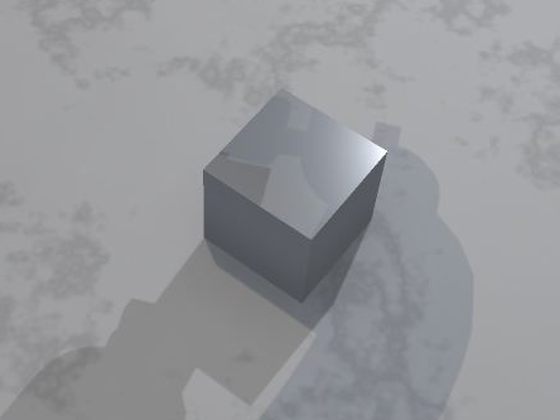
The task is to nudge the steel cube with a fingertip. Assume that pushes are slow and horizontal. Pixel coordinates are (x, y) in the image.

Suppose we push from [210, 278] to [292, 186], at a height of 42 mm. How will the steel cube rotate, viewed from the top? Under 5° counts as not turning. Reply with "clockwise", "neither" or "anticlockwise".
neither
